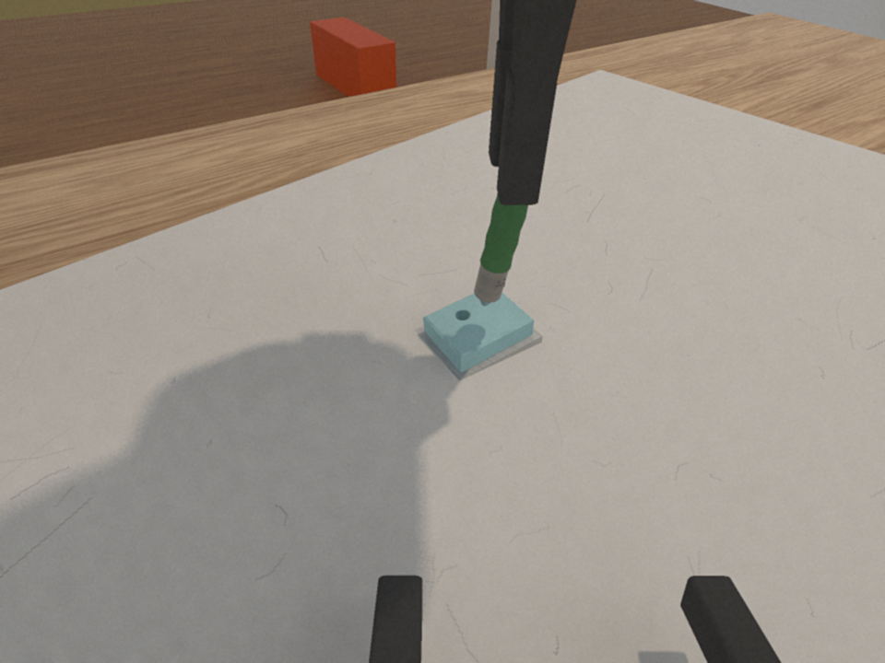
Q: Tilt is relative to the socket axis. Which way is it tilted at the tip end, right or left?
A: left
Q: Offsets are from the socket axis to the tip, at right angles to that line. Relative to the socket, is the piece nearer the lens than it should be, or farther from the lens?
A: Nearer
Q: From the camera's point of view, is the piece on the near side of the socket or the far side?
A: The near side.
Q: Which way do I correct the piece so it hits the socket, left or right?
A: left
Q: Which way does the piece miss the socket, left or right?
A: right
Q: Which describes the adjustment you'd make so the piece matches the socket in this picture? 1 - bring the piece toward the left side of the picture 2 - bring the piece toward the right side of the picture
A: 1
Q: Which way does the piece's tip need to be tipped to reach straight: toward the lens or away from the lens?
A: Toward the lens, by 3.3°.
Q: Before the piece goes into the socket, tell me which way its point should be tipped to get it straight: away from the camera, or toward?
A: Toward
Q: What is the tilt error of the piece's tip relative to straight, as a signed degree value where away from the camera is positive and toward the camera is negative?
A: +3.3°
